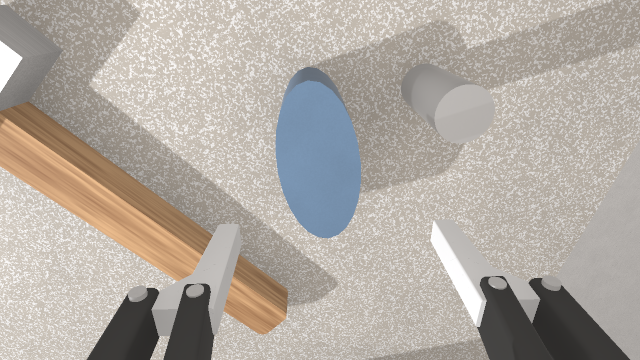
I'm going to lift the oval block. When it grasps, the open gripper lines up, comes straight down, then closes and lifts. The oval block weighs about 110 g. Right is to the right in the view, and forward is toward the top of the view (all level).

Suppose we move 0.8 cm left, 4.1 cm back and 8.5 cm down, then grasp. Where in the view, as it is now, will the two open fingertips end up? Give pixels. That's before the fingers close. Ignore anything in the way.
(255, 213) and (368, 211)

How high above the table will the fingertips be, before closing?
1.2 cm

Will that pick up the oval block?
No

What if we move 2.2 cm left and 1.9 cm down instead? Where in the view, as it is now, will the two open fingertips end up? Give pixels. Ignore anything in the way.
(195, 209) and (366, 206)

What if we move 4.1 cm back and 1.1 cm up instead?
(245, 340) and (427, 334)
